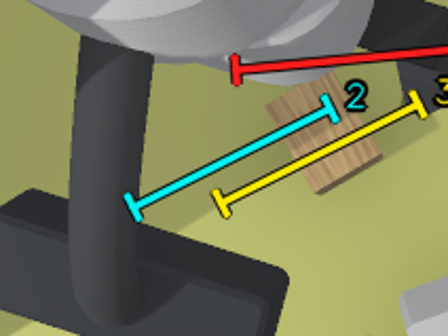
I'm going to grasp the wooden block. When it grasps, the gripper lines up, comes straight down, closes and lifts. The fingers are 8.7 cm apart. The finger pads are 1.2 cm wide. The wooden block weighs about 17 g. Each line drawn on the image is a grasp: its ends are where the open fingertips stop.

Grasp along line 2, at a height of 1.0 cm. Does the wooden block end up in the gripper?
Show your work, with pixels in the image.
Open fingertips: (133, 207) and (330, 108)
Way in: a finger hits the wooden block at (337, 114).
Answer: No.
